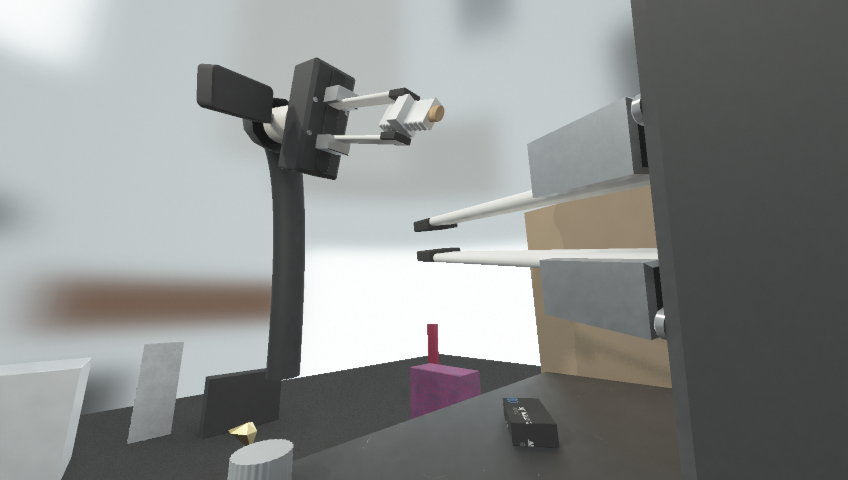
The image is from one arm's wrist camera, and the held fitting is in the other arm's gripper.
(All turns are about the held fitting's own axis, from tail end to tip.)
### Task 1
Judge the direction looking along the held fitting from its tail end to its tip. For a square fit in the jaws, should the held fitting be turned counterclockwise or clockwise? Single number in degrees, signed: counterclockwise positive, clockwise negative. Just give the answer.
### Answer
-20
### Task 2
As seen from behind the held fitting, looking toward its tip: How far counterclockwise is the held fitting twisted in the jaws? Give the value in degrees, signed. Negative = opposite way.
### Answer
20
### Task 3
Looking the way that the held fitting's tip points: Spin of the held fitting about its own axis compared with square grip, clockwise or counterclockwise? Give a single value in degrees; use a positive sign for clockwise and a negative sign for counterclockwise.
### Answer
-20
